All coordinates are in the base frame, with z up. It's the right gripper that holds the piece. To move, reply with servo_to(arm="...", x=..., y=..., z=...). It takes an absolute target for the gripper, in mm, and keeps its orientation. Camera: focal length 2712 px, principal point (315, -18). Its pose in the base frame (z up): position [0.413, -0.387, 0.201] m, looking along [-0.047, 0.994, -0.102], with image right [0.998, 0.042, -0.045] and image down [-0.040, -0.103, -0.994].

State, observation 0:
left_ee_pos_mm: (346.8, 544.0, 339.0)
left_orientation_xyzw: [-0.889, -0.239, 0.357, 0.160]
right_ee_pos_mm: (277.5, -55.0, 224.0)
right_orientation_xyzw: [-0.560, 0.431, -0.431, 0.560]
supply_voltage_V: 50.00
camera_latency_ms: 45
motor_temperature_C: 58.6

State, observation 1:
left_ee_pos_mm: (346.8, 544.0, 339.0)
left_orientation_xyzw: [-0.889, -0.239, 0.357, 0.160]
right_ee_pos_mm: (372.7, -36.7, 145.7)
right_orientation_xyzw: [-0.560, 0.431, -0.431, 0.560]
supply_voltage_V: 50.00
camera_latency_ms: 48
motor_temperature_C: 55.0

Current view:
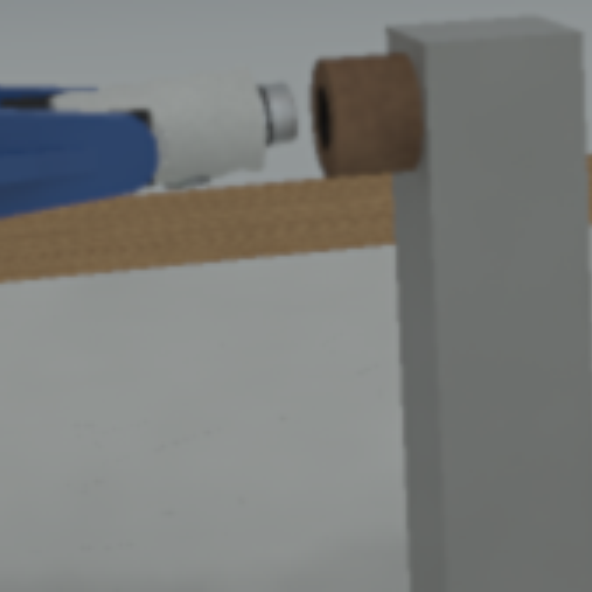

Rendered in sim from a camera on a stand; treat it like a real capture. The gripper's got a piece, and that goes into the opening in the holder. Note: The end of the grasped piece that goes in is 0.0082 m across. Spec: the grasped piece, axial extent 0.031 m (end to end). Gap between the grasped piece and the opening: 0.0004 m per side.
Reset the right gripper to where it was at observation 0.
servo_to(arm="right", x=277.5, y=-55.0, z=224.0)
